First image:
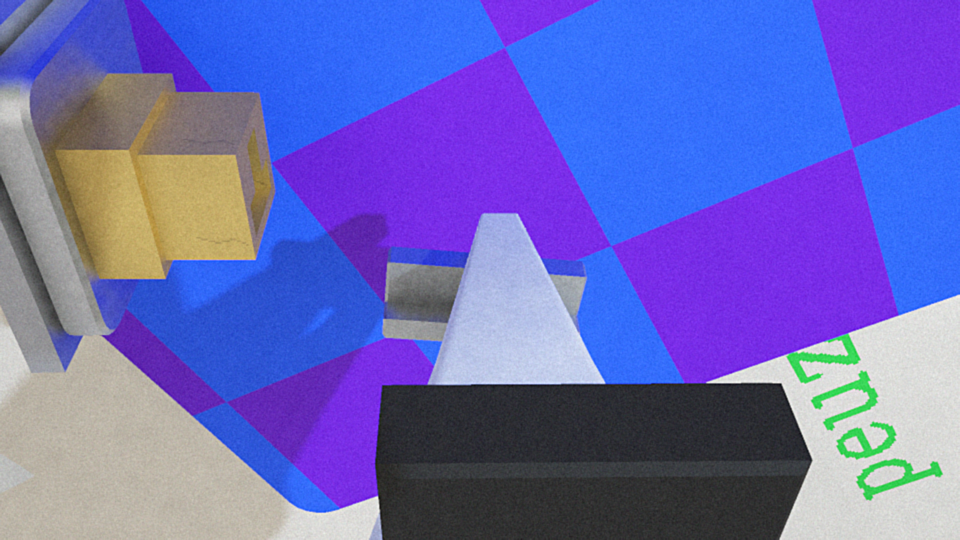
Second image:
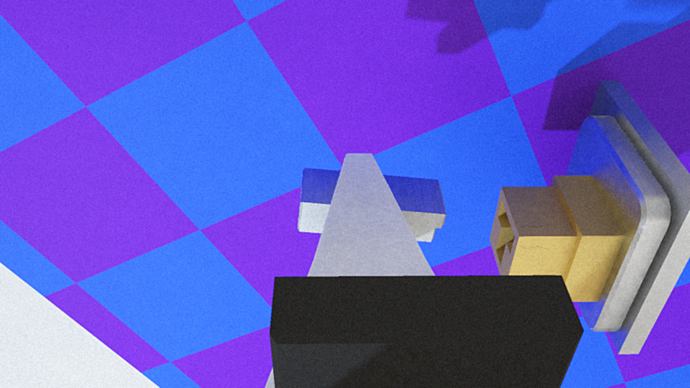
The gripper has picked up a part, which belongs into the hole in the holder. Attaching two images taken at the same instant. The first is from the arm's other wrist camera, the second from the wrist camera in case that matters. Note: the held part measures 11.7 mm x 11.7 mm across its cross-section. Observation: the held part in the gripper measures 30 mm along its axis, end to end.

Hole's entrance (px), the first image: (257,175)
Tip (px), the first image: (386,283)
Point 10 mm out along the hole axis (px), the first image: (324,175)
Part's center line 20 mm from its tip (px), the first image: (514,293)
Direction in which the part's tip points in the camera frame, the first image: [-0.99, -0.08, -0.10]
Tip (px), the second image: (437,216)
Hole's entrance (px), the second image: (503,238)
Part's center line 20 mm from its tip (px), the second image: (347,209)
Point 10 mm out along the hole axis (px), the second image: (462,238)
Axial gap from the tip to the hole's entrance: 19.0 mm
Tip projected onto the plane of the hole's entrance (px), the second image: (523,216)
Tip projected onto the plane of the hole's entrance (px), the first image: (261,284)
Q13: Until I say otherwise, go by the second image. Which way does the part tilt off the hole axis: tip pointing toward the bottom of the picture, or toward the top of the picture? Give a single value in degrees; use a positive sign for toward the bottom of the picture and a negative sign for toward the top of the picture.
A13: 5
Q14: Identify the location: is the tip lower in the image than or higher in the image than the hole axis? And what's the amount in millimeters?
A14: 5.0 mm higher
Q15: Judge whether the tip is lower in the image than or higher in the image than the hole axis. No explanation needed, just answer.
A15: Higher
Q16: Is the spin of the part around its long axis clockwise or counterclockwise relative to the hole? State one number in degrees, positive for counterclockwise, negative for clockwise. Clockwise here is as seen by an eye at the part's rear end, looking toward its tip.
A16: 0
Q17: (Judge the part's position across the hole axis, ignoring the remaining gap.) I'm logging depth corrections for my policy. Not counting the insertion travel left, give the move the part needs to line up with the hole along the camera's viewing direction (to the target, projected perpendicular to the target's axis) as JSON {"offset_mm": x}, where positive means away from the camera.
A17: {"offset_mm": 15.8}
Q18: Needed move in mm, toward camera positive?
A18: -15.8 mm
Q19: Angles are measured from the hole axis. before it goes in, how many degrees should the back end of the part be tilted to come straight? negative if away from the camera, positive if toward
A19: -4°
